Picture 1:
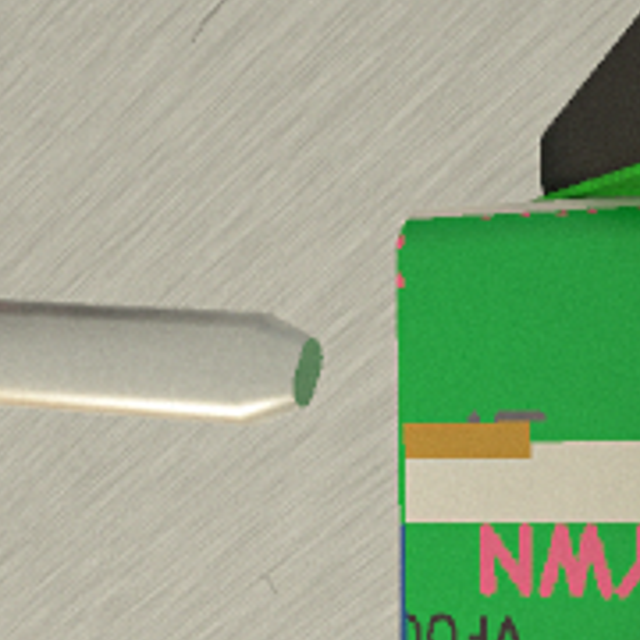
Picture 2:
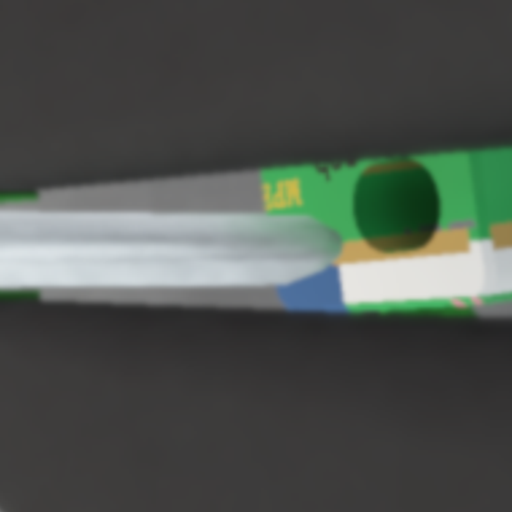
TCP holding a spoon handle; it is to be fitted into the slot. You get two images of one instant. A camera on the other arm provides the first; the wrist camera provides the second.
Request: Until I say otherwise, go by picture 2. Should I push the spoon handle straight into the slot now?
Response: Not yet. Tilt the spoon handle's rear end 6.3 degrees toward the bottom of the picture and 5.0 degrees further from the camera, pivoting on its leading end. Turn it 24.3 degrees clockwise, as seen from its rear end. Move the spoon handle 4 mm toward the top of the picture. Then push it straight in.
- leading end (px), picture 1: [307, 372]
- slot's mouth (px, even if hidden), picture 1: [448, 382]
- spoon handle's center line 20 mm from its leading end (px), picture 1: [87, 358]
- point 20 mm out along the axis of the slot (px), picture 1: [204, 389]
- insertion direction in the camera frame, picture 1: [0.93, 0.00, -0.37]
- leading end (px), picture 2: [324, 250]
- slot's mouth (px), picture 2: [394, 206]
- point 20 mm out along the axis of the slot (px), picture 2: [225, 227]
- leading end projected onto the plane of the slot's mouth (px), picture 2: [405, 240]
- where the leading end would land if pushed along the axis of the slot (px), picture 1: [430, 369]
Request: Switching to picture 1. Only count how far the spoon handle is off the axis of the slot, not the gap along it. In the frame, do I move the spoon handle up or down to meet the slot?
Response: down
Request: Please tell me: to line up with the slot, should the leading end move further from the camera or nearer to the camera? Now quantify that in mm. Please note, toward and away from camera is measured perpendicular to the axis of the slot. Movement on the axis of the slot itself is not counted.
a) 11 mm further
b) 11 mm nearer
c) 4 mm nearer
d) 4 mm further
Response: d
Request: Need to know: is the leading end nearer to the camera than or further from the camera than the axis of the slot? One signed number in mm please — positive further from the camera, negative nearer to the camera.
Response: -4
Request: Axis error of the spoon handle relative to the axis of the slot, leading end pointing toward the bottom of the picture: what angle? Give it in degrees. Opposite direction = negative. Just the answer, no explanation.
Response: 4.7
